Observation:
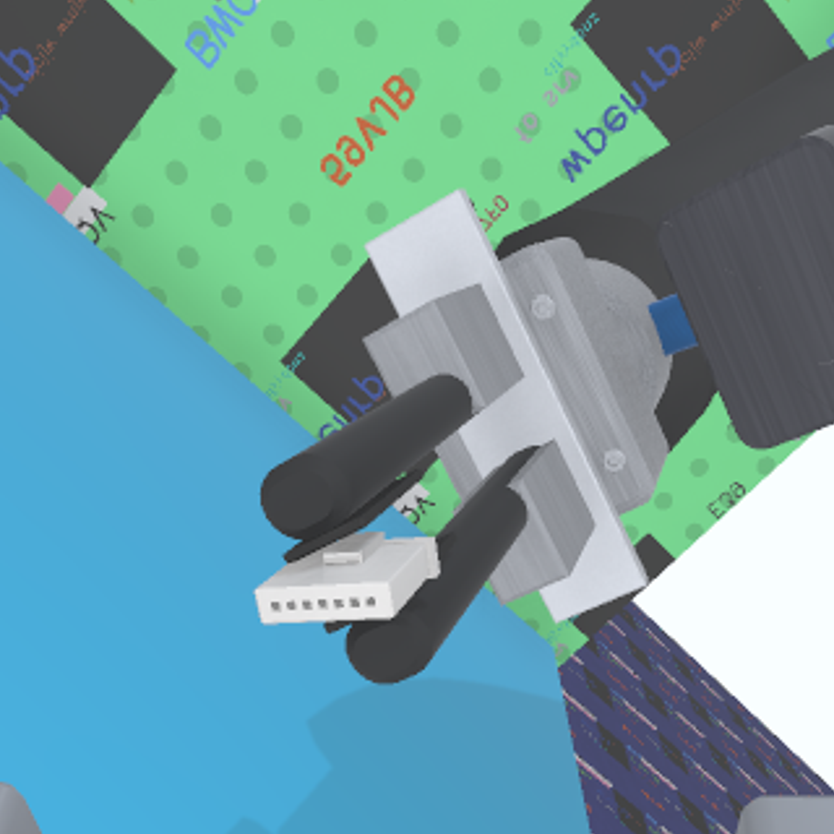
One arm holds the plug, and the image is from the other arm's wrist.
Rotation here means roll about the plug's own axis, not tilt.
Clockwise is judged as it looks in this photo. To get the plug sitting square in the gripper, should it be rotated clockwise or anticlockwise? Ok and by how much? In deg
21° anticlockwise
